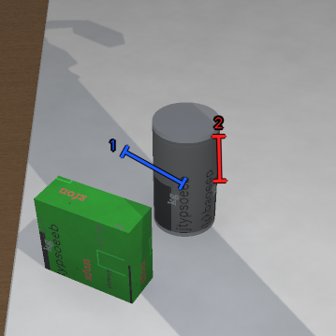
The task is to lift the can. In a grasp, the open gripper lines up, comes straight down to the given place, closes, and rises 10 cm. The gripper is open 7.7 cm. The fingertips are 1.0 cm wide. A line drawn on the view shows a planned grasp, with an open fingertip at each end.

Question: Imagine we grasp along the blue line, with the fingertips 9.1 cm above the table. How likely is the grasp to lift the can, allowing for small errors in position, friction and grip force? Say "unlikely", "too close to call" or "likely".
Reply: unlikely
